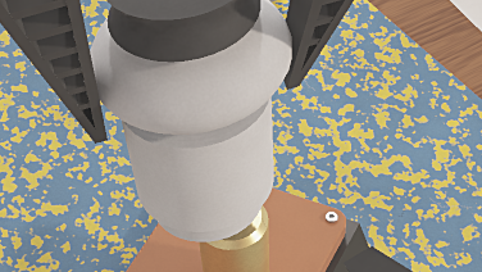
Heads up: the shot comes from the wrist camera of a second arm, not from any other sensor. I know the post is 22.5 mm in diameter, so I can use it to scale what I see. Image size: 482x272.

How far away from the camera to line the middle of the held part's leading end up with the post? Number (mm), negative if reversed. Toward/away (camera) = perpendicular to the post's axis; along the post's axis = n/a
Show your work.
Leading end at (207, 199), post at (231, 217)
Gap along the axis ≈ 11.0 mm
Pushed straight on, it lands at (209, 222)
Its miss has a component of 2.6 px toward the camera
Scale that way ≈ 2.5 px/mm
Offset = 2.6 / 2.5 = 1.0 mm
So: 1.0
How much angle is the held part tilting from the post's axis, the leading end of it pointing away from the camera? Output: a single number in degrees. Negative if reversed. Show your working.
Leading end at (207, 199)
50 mm back along its center line: (190, 66)
If it were straight, that would be at (192, 71)
The difference has a component of 5.1 px away from the camera
At about 2.71 px/mm, that's 5.1 / 2.71 = 1.9 mm
Its rear end leans asin(1.9 / 50) = 2° that way, so its leading end points toward the camera
So: -2
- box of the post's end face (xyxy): [202, 194, 261, 240]
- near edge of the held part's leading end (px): (210, 242)
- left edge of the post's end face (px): (202, 220)
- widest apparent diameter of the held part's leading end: 111 px
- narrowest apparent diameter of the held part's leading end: 82 px
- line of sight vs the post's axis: 39 degrees
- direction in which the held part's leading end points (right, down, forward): [0.15, 0.55, 0.82]
